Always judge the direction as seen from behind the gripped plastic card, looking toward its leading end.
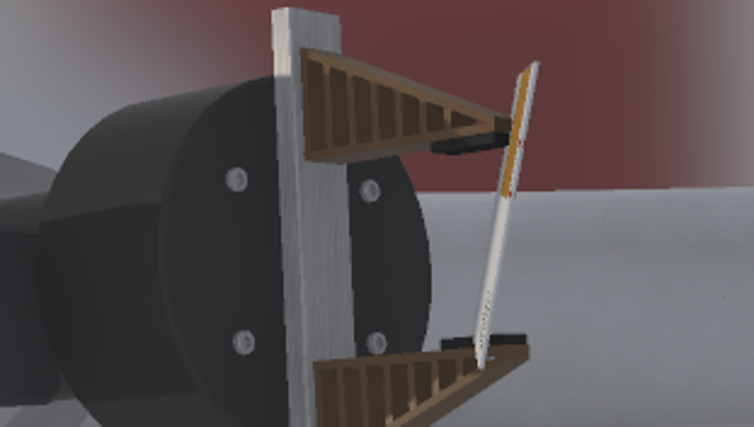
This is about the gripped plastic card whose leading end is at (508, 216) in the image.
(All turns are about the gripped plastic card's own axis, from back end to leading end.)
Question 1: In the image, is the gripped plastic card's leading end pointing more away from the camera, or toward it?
toward

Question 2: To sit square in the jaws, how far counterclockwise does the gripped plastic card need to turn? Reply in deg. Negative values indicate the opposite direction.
-13

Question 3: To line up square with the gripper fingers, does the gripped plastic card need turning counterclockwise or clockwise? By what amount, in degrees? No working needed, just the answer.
clockwise, 13°
